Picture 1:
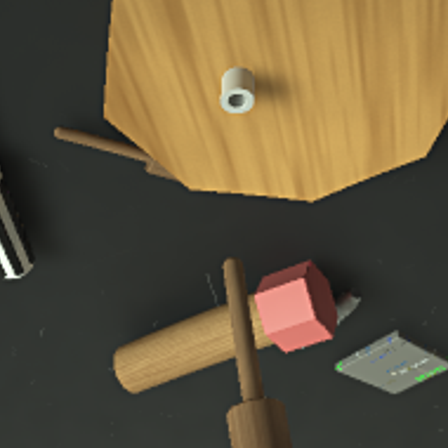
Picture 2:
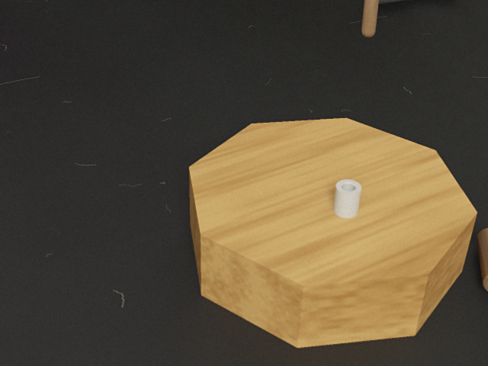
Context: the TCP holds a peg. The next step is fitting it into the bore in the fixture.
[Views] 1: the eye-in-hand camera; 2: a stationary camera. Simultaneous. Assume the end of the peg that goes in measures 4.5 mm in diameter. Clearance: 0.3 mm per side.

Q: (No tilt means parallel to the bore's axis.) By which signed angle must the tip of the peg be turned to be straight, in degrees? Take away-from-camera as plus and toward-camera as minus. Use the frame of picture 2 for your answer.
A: +7°

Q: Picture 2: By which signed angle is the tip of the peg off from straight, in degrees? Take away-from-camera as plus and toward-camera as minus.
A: -7°

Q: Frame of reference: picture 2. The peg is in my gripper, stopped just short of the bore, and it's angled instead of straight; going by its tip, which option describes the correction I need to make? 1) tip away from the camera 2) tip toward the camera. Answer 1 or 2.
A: 1
